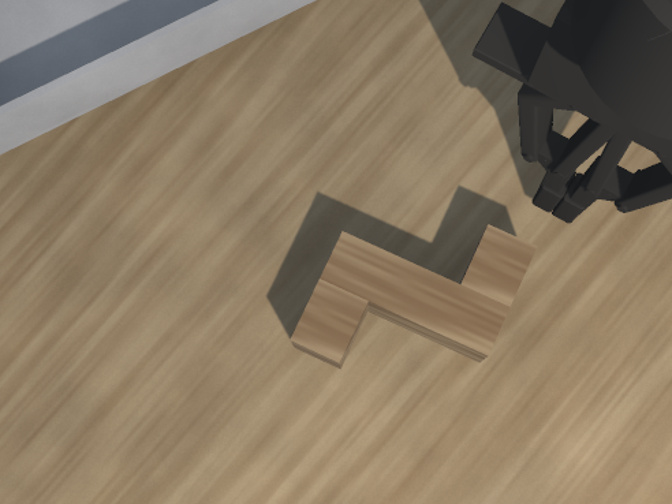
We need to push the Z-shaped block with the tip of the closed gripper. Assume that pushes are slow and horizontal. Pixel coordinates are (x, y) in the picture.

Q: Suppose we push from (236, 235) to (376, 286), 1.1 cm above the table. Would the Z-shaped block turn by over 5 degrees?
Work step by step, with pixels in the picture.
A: In the picture, it goes mostly right.
The center of mass is at (412, 298).
The push's line passes through the center of mass.
Pushing right, through the center of mass, slides it with almost no turn.
Answer: No
